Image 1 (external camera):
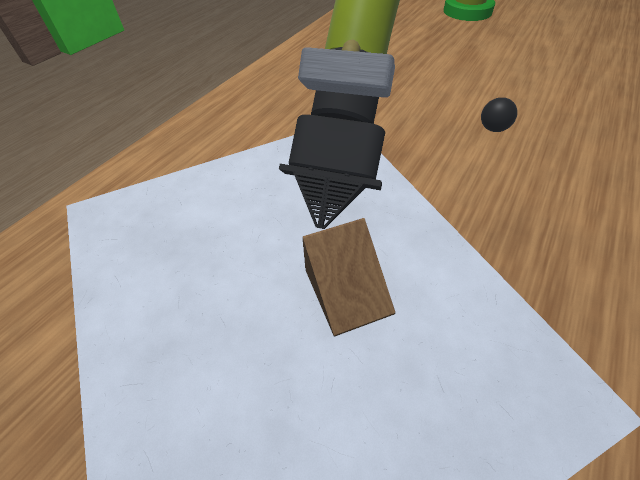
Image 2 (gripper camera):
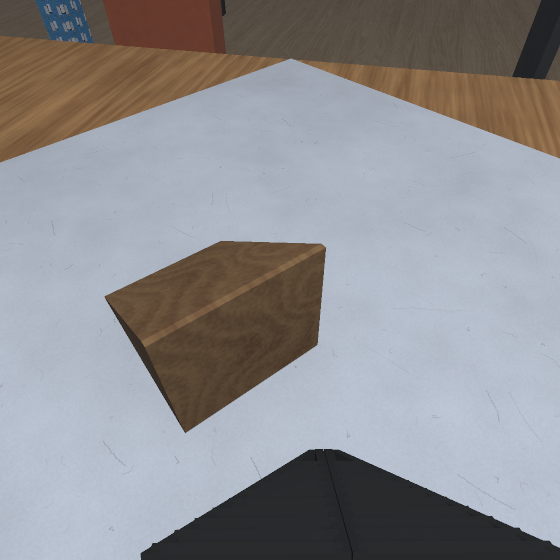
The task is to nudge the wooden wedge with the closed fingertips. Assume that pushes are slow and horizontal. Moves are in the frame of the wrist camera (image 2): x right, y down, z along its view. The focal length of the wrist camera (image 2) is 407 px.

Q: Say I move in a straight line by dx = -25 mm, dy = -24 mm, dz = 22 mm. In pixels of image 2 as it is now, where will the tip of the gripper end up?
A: [240, 355]

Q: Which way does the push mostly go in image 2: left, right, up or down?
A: up

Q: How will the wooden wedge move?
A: It slides along with almost no turn.

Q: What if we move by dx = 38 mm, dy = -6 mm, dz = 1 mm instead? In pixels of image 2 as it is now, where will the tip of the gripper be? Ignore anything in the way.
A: [461, 432]

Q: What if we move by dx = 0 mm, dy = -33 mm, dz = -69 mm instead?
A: [392, 427]

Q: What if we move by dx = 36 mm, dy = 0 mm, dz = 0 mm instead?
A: [456, 457]

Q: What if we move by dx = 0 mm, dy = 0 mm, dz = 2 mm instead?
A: [322, 453]

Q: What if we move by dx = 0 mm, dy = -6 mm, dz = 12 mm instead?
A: [319, 420]
